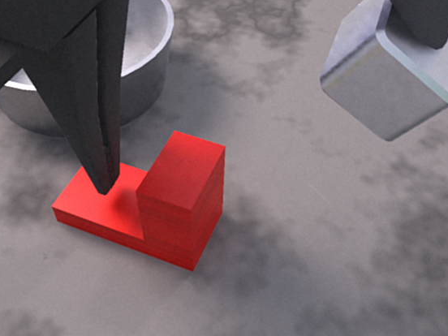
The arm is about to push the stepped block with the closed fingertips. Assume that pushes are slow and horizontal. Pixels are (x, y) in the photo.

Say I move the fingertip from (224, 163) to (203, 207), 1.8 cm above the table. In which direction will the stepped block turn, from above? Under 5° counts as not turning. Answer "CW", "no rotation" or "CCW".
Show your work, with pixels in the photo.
In the photo, it goes mostly down.
The center of mass is at (159, 202).
The push's line passes right of the center of mass.
Pushing down, right of the center of mass, turns it clockwise.
Answer: CW
